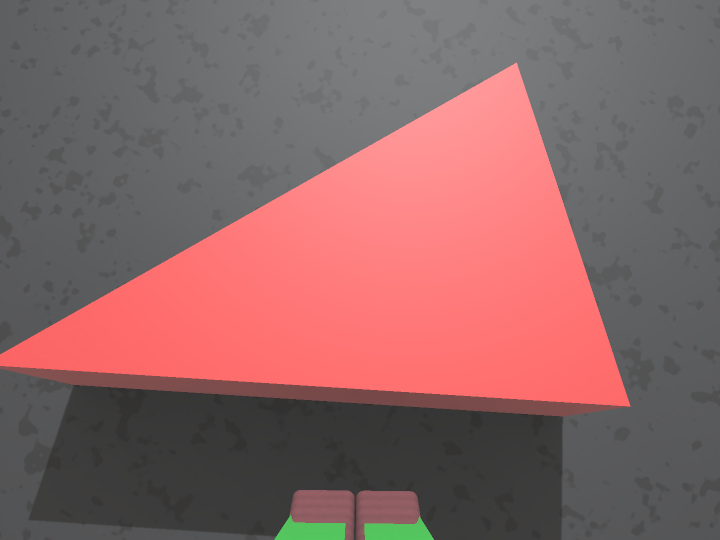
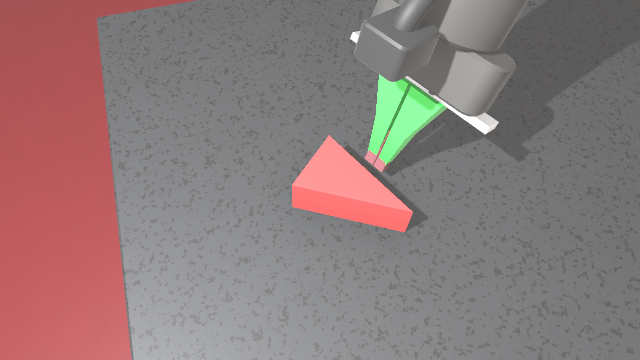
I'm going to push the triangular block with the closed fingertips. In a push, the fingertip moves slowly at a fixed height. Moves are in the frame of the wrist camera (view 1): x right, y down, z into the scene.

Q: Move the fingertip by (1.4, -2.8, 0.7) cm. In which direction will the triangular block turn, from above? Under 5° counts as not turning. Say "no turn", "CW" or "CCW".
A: CCW

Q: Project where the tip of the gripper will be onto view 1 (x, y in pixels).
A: (440, 328)

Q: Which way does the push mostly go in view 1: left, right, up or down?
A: up

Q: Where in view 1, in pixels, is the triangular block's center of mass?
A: (377, 293)
